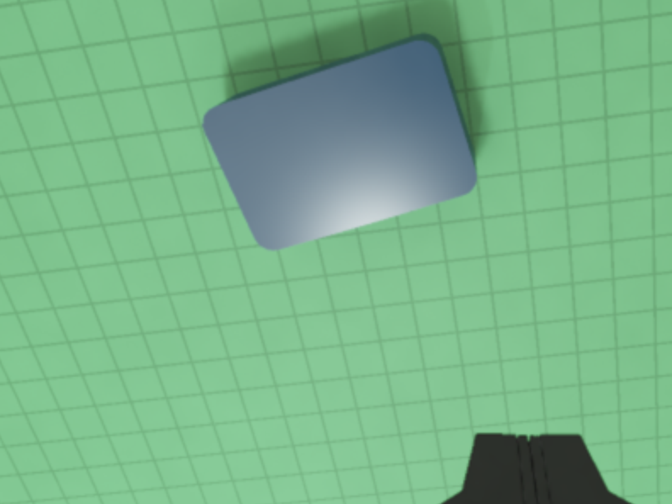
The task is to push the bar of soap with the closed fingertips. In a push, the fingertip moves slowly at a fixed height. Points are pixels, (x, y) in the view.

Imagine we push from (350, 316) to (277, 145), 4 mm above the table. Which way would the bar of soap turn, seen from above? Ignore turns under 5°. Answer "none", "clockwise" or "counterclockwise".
clockwise
